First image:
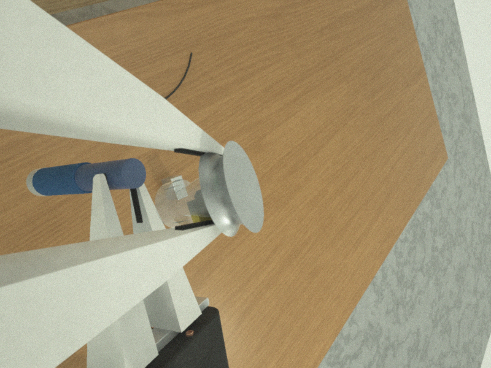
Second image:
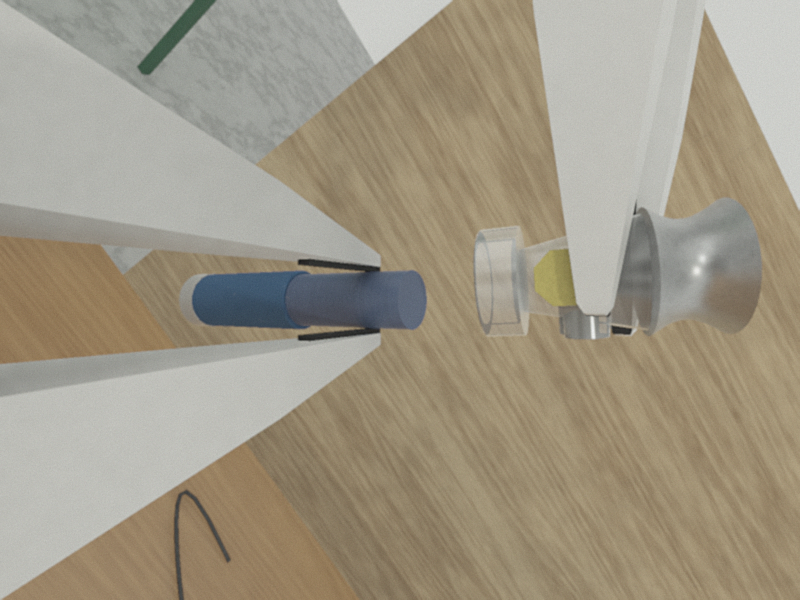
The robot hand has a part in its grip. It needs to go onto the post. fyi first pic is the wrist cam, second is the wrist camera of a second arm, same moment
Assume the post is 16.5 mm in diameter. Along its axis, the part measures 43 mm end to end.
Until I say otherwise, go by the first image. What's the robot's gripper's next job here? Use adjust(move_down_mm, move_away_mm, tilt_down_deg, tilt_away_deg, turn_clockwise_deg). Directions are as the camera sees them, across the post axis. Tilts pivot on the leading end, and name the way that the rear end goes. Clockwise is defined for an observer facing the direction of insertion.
adjust(-17.8, 1.2, 10, 5, 0)
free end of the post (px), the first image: (134, 173)
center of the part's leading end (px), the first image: (173, 205)
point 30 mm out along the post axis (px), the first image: (177, 169)
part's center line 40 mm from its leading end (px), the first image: (238, 188)
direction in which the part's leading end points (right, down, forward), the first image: [-0.82, 0.22, 0.53]
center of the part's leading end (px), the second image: (484, 283)
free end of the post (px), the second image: (413, 299)
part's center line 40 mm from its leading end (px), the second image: (700, 268)
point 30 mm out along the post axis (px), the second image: (520, 299)
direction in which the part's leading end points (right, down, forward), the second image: [-0.94, 0.06, 0.35]
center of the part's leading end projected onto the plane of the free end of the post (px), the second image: (378, 285)
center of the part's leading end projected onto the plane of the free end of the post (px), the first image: (134, 206)

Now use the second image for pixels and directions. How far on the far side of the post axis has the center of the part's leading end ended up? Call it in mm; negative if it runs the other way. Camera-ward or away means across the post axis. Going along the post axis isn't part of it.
-17.4

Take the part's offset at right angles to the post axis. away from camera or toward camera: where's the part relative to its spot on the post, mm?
toward camera, 17.4 mm

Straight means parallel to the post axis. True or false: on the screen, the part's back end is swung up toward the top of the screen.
True

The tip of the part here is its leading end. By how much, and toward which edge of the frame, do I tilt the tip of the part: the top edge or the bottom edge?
3° toward the top edge
